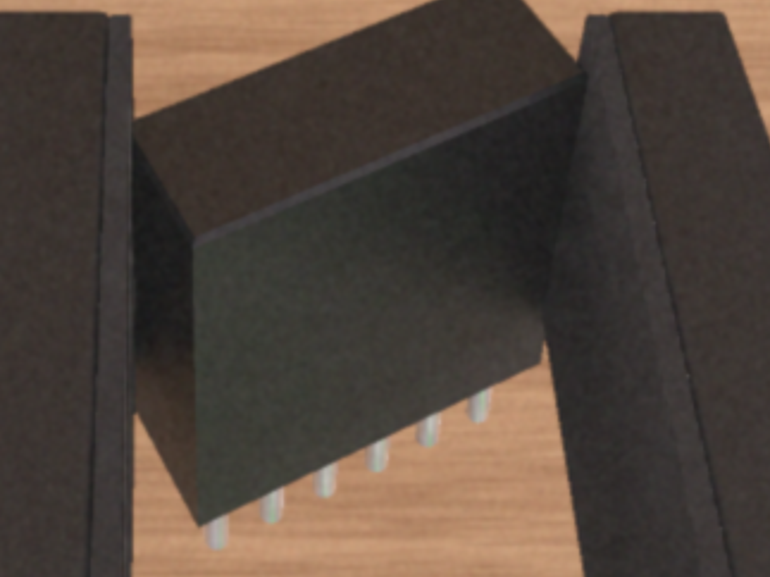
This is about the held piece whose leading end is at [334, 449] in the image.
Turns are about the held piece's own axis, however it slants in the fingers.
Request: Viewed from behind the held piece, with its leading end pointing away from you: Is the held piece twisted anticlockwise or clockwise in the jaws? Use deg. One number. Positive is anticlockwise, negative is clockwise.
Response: 26
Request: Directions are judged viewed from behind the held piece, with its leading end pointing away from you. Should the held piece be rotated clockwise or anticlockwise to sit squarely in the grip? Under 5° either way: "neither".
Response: clockwise
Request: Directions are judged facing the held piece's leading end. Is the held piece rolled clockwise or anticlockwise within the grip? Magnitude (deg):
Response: clockwise, 26°
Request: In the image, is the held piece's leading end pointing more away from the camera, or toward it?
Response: away
